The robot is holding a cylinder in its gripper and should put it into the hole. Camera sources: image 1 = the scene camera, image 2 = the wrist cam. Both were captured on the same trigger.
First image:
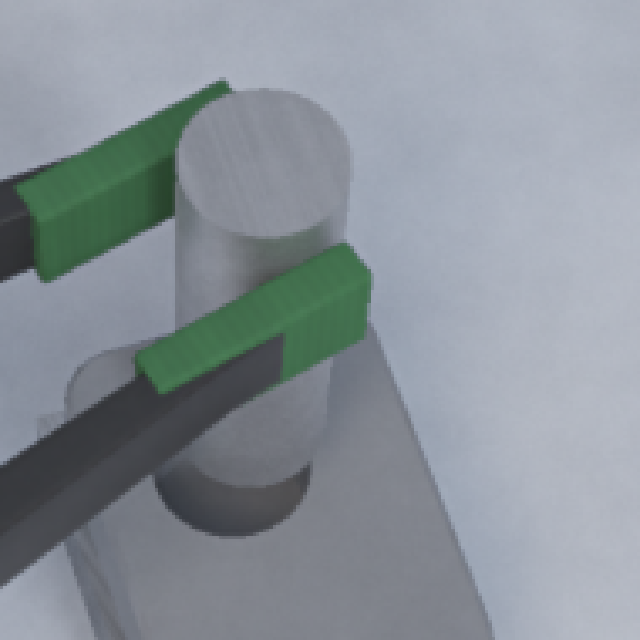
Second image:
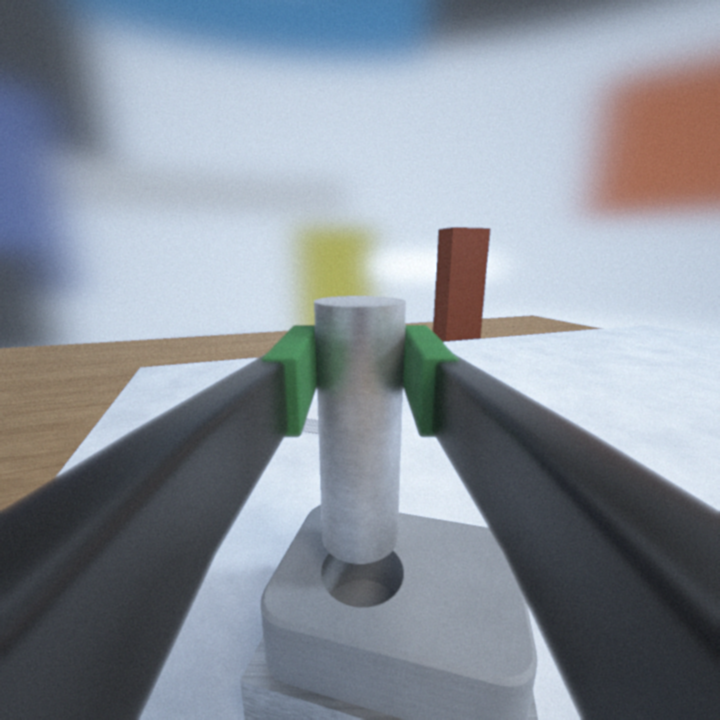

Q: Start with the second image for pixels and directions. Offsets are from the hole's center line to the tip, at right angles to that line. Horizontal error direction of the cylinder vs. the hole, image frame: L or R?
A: L
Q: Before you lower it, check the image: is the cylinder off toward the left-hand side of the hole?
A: Yes
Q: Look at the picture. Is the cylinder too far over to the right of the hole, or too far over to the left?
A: left
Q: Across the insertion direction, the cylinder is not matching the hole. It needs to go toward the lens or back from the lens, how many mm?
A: Toward the lens, 4 mm.
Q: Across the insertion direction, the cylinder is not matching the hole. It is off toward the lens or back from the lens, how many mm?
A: Back from the lens, 4 mm.
